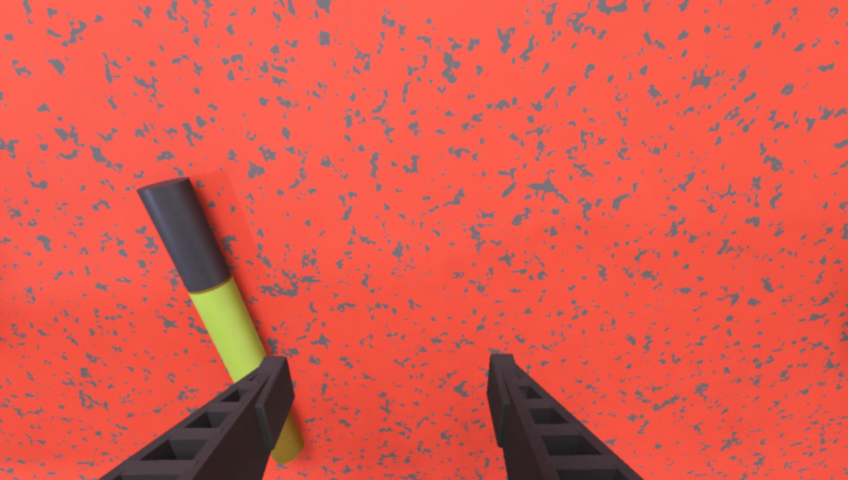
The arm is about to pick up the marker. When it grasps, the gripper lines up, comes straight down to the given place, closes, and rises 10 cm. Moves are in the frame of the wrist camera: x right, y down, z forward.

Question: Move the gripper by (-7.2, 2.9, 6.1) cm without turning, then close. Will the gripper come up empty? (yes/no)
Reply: no

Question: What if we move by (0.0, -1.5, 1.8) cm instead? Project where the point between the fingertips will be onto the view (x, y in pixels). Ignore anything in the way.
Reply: (394, 313)
